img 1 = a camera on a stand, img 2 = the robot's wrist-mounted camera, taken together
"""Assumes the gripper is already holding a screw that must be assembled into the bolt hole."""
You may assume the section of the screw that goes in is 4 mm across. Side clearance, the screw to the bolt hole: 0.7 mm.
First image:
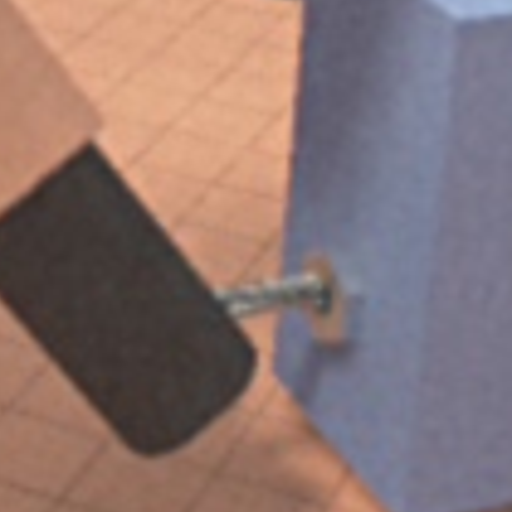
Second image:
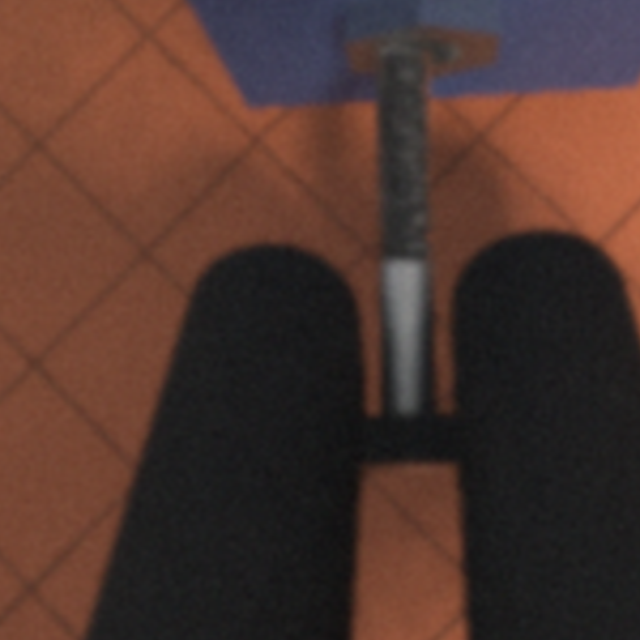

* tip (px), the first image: (313, 288)
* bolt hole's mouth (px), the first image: (320, 296)
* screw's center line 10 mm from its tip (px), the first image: (237, 300)
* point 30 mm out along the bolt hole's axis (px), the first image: (84, 337)
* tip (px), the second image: (401, 56)
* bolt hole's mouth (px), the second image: (423, 54)
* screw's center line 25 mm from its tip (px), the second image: (408, 415)
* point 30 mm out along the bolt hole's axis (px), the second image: (439, 484)
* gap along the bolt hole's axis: 0.2 mm
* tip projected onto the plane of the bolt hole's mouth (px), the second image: (401, 53)
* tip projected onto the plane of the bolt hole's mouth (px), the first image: (315, 288)
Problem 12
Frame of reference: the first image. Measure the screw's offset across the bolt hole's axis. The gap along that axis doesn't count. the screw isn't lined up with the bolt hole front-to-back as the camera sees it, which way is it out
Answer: back, away from the camera
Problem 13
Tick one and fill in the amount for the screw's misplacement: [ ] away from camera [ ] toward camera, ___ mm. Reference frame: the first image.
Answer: Away from camera, 1.1 mm
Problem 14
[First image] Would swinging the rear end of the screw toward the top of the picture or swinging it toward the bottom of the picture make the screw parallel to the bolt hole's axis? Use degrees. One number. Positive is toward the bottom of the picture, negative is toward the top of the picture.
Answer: 0.6
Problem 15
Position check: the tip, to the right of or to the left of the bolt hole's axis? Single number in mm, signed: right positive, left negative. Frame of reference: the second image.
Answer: -1.5
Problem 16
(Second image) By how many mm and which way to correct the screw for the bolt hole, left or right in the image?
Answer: 1.5 mm right
